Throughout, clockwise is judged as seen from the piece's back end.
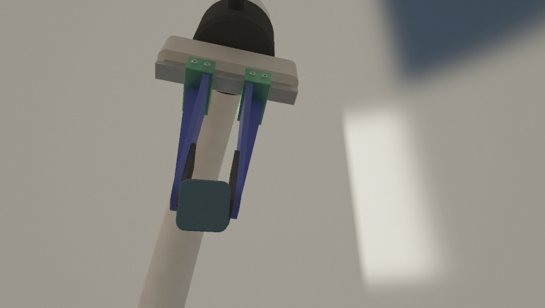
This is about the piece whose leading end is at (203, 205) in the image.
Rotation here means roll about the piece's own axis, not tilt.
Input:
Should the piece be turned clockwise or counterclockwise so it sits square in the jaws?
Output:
Counterclockwise
